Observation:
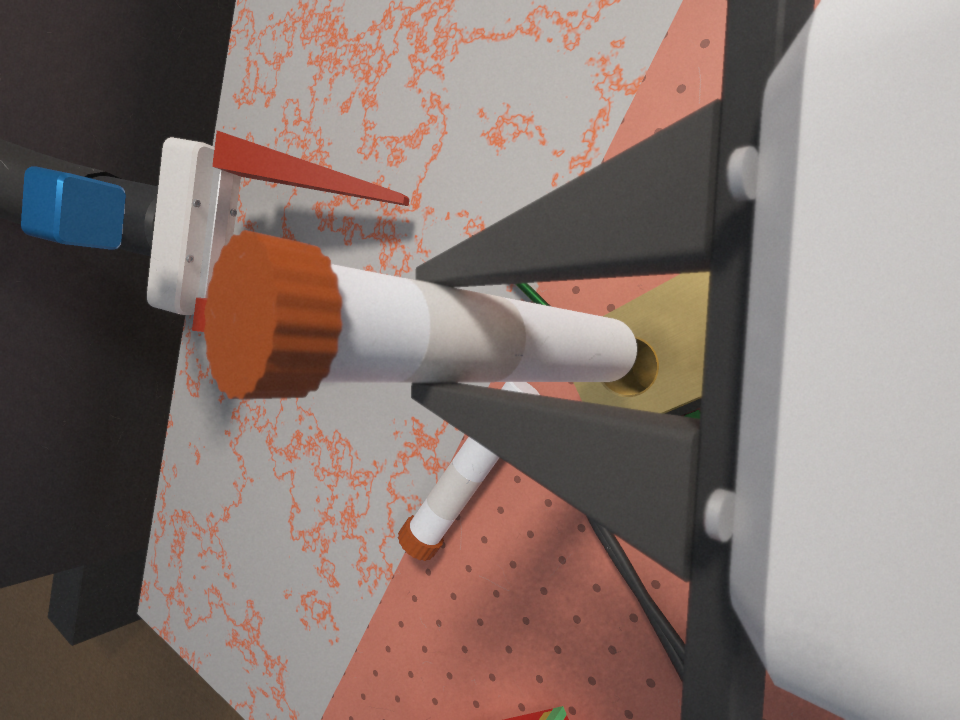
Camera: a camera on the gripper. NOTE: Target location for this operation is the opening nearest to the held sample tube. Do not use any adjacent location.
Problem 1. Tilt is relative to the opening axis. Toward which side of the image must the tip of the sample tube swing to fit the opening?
Left
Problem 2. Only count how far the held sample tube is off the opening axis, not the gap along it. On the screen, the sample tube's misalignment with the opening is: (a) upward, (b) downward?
(a) upward
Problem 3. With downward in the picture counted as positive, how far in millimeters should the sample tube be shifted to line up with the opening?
+4.7 mm
